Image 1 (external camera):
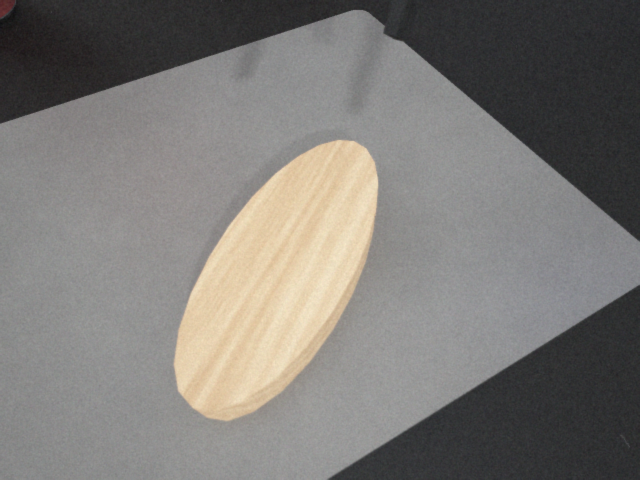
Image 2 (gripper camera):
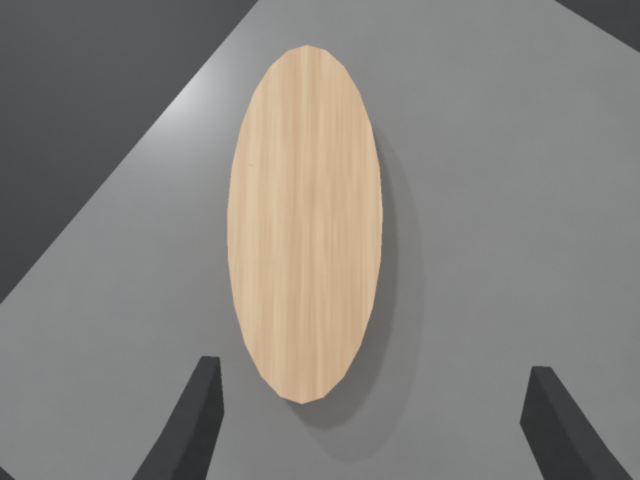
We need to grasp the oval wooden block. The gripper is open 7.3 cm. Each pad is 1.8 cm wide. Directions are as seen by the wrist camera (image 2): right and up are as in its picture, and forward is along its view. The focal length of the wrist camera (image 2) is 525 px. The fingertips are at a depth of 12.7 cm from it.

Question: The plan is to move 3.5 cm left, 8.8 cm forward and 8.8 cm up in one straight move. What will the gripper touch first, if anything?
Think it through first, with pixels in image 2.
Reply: Path of the gripper's tip: [372, 391] to [266, 113]
Height above the table: 8.4 cm to 1.5 cm
After 11.3 cm, a finger hits the oval wooden block at [377, 159].
Answer: The oval wooden block

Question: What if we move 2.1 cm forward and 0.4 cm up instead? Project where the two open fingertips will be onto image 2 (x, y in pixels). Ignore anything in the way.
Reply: [235, 353] and [496, 361]

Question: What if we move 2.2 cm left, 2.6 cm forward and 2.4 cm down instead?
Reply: [163, 443] and [414, 452]
